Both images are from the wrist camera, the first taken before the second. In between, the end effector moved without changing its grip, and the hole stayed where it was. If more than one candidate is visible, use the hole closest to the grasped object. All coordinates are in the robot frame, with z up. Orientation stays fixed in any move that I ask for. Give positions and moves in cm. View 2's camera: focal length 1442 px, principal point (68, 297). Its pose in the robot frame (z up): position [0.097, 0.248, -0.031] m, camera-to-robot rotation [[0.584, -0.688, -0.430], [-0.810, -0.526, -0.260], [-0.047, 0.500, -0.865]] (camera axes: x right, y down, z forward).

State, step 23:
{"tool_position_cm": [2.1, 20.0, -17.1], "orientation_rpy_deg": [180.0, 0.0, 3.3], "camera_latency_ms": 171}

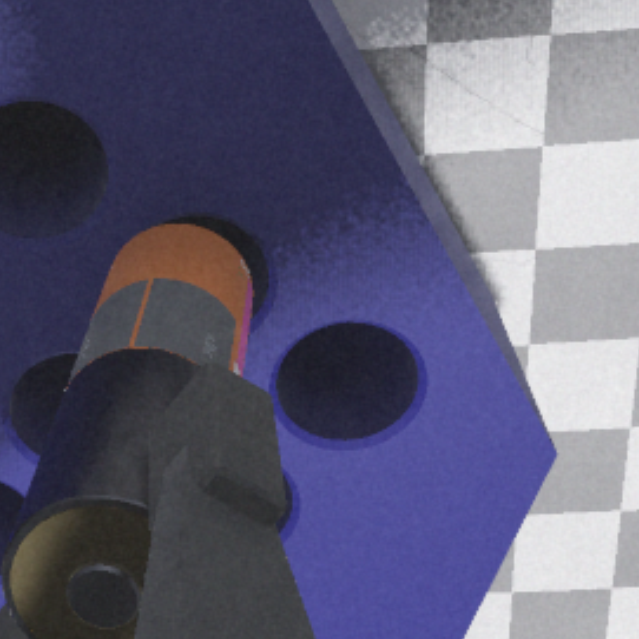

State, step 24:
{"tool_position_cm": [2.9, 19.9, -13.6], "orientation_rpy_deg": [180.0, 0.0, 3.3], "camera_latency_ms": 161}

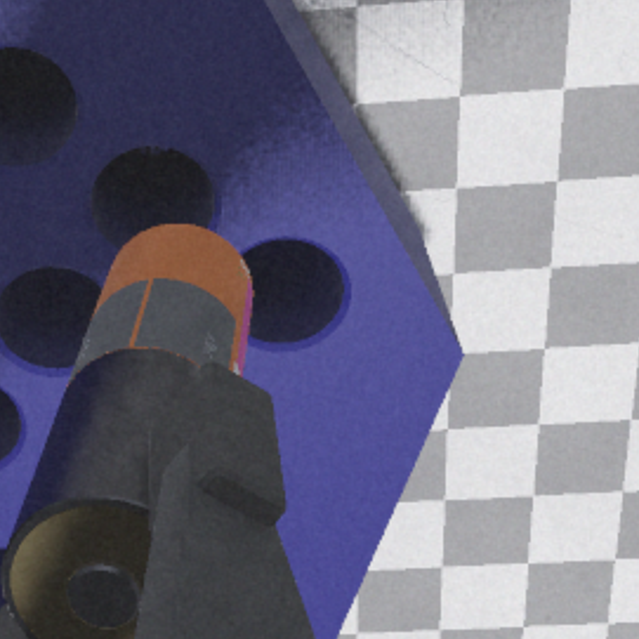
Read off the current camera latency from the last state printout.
161 ms
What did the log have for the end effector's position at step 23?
[2.1, 20.0, -17.1]
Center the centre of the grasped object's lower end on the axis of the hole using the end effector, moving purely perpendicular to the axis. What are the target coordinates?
[2.0, 19.7, -13.6]
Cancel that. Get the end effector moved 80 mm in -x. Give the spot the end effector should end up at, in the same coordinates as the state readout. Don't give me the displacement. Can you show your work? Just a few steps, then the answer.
Now at [2.9, 19.9, -13.6]
Move by [-8.0, 0.0, 0.0]
x: 2.9 - 8.0 = -5.1
y: 19.9 + 0.0 = 19.9
z: -13.6 + 0.0 = -13.6
Answer: [-5.1, 19.9, -13.6]
